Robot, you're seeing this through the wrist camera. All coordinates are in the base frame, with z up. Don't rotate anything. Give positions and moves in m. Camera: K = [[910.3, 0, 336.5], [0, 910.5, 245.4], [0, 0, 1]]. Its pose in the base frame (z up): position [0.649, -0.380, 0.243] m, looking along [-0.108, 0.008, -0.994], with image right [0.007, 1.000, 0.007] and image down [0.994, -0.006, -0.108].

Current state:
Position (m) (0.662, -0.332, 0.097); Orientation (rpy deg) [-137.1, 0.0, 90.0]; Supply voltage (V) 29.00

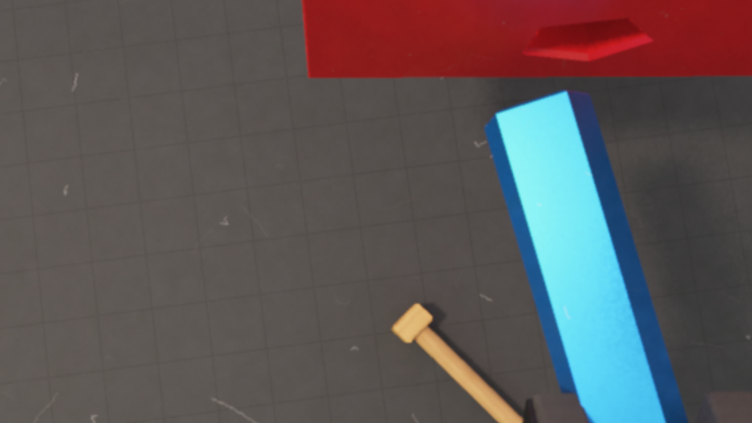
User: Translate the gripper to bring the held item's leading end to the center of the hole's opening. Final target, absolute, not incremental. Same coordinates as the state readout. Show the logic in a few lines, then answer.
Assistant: Now at (0.662, -0.332, 0.097)
Move by (-0.009, 0.007, 0.005)
x: 0.662 - 0.009 = 0.653
y: -0.332 + 0.007 = -0.325
z: 0.097 + 0.005 = 0.102
Answer: (0.653, -0.325, 0.102)

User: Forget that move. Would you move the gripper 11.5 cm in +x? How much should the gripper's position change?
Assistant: (0.115, 0.000, 0.000)

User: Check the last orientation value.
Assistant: [-137.1, 0.0, 90.0]
